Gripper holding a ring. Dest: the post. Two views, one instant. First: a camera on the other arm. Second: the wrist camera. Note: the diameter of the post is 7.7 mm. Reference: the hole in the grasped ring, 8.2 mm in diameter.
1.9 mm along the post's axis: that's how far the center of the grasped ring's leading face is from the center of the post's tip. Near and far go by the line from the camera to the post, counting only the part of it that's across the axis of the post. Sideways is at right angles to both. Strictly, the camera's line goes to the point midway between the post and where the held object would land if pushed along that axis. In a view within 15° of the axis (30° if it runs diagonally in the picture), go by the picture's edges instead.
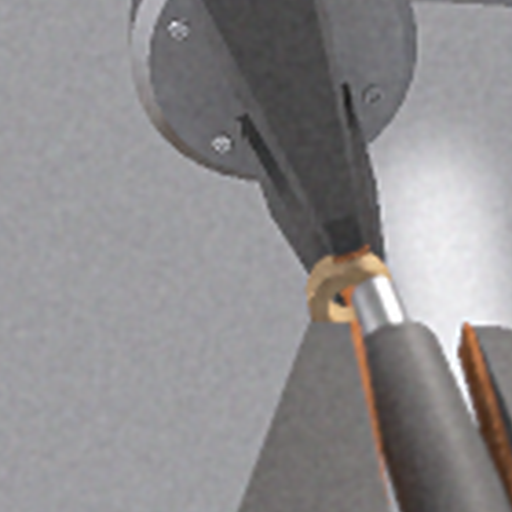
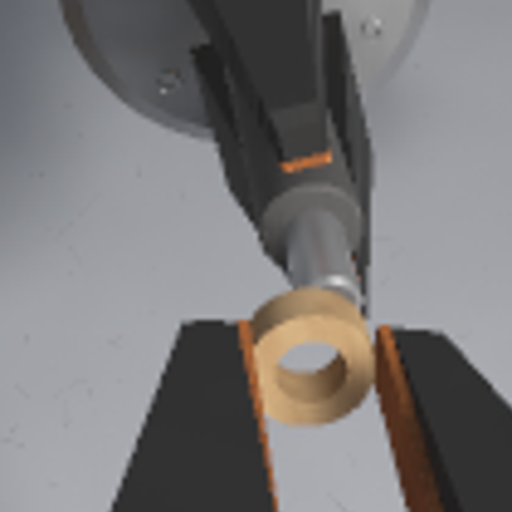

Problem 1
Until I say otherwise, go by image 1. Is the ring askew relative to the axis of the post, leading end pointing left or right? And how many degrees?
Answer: 5° left

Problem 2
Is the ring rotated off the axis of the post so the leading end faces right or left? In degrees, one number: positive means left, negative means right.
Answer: 5

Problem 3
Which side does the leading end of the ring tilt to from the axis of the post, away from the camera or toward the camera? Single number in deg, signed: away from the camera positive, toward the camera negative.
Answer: -2

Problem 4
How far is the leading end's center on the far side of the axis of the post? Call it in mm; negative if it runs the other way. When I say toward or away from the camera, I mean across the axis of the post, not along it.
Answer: 2.5

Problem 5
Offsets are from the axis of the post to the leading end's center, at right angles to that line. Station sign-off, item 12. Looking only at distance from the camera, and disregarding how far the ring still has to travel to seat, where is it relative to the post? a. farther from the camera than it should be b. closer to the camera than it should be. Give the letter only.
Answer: a
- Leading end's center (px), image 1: [353, 308]
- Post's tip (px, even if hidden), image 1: [373, 295]
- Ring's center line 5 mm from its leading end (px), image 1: [350, 291]
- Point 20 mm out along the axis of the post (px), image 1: [348, 231]
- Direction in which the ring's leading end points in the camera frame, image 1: [-0.01, 0.63, -0.78]
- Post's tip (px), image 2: [330, 307]
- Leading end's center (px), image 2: [305, 342]
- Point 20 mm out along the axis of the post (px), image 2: [358, 423]
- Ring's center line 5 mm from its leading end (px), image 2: [310, 367]
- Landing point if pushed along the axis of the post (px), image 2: [303, 332]
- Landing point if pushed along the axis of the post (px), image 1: [355, 314]

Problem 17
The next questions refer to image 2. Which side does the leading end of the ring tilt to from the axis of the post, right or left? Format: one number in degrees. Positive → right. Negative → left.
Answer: 0

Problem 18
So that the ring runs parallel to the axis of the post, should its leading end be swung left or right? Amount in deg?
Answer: 0°
